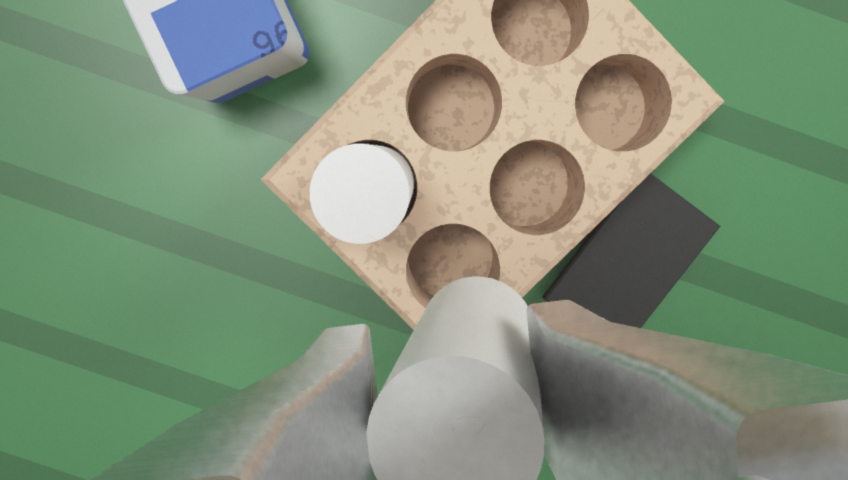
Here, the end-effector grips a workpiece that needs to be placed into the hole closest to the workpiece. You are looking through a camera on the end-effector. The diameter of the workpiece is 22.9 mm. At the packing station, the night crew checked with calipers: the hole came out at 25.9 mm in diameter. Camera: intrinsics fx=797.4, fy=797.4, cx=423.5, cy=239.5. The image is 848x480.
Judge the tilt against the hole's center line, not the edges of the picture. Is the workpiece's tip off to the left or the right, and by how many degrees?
The right, 6.4°
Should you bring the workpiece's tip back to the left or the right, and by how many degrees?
The left, 6.4°
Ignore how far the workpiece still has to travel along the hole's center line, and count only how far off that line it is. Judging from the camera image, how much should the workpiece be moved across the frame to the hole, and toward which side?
3.1 mm toward the left
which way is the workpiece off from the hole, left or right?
right
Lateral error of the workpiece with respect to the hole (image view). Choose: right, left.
Right
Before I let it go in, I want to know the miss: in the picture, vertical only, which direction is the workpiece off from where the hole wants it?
Down
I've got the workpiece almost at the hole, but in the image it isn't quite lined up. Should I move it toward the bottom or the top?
top
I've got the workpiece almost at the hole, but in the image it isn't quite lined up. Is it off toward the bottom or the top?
bottom
